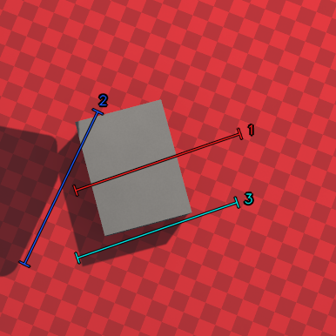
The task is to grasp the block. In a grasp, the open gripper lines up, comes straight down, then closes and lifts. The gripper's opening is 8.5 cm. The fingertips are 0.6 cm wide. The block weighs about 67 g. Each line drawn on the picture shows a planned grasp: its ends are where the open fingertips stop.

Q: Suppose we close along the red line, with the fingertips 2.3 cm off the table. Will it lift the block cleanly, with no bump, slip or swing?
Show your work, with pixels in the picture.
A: Open fingertips: (75, 190) and (239, 133)
Way in: clear.
The fingers overlap it by 0.7 cm from their tips.
Width at the pads: 4.2 cm
Once gripped, the pads press on it head-on.
Weight: about 67 g
Center of mass: (132, 169), 0.1 cm horizontally from the middle of where it's gripped
The pads can hold that.
Answer: Yes.
